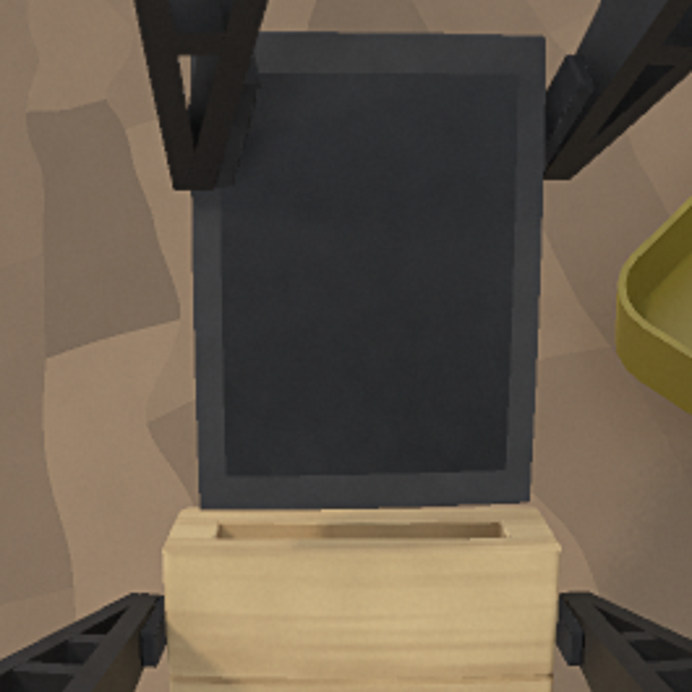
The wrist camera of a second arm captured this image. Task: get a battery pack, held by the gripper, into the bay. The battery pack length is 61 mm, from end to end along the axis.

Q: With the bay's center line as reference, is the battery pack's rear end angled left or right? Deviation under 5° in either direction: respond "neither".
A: neither
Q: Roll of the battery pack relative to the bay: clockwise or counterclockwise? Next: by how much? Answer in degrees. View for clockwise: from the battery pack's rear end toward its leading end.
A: Counterclockwise, 4°
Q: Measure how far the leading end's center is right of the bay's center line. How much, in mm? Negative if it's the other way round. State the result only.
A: 0
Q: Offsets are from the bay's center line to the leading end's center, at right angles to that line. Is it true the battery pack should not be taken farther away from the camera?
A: No
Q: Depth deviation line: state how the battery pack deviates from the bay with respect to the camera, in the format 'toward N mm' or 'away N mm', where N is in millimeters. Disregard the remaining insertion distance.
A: toward 22 mm
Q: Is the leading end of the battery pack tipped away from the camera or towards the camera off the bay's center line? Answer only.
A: Away
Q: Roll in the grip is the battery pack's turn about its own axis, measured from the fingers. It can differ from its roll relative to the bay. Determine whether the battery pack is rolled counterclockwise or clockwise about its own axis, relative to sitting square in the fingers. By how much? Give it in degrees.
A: Clockwise, 15°
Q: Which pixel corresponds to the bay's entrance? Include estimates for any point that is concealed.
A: (361, 530)
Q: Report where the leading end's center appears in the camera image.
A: (364, 499)
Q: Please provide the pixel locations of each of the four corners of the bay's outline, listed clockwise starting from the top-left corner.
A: (220, 521), (500, 520), (508, 537), (214, 537)
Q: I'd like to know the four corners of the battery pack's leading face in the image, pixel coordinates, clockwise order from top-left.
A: (202, 492), (518, 484), (529, 503), (199, 512)
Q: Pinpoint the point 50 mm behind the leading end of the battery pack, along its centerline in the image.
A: (367, 124)
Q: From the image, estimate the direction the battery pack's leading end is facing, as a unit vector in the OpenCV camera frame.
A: [0.00, 0.99, 0.16]
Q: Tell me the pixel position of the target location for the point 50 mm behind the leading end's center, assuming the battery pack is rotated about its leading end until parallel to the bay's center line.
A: (365, 124)
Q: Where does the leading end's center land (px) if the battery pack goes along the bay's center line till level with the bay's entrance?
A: (364, 579)
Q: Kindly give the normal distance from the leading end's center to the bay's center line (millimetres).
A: 22 mm
